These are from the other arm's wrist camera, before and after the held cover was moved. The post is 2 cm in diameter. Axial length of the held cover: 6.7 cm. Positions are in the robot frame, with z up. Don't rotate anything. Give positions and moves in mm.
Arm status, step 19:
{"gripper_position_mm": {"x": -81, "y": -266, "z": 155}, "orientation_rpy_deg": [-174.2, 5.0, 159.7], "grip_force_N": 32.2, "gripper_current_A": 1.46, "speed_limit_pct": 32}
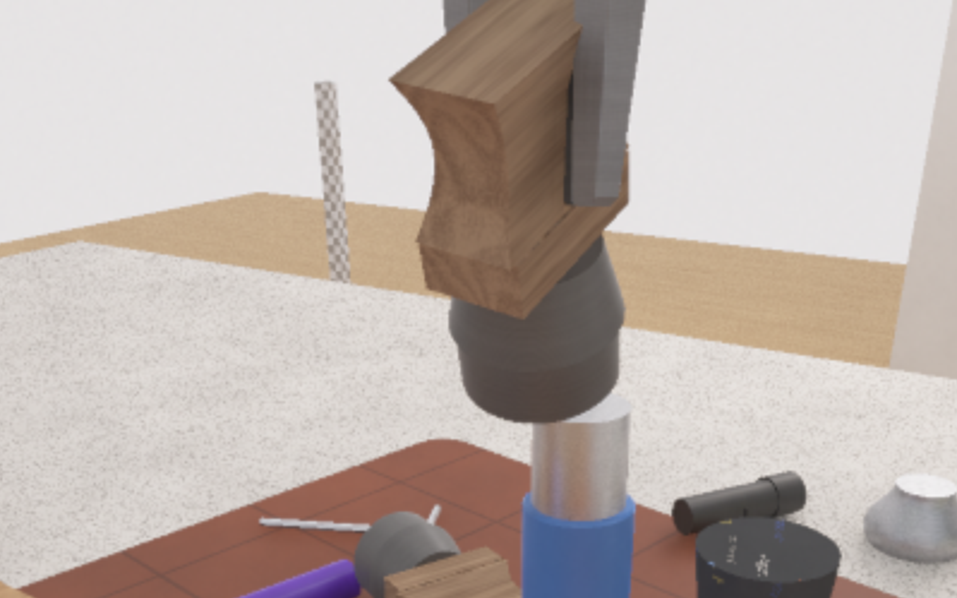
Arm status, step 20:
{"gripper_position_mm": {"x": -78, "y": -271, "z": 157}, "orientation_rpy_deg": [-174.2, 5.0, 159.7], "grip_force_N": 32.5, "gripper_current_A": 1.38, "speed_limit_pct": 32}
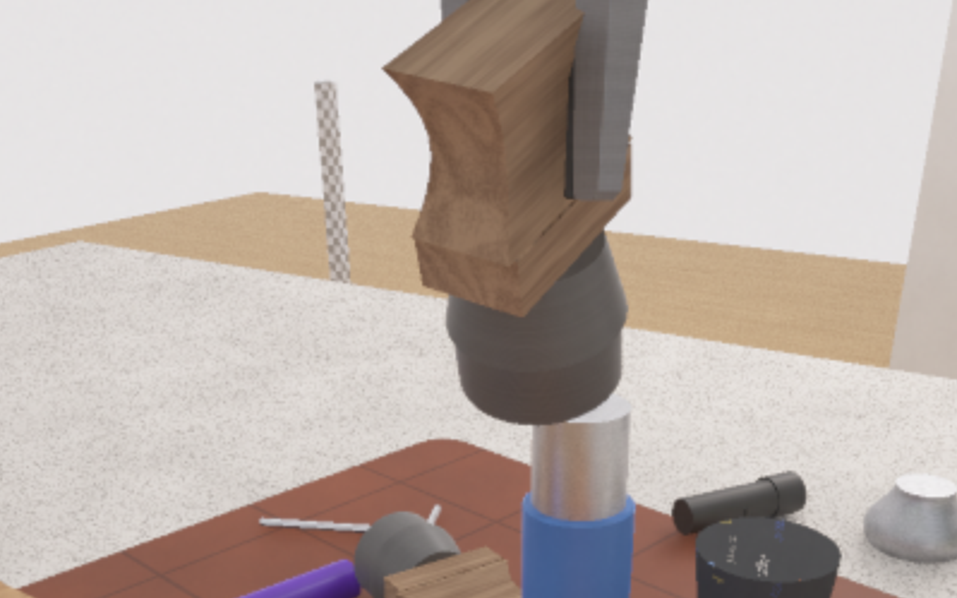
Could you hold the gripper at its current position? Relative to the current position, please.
{"x": 0, "y": 0, "z": 0}
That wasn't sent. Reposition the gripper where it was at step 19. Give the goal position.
{"x": -81, "y": -266, "z": 155}
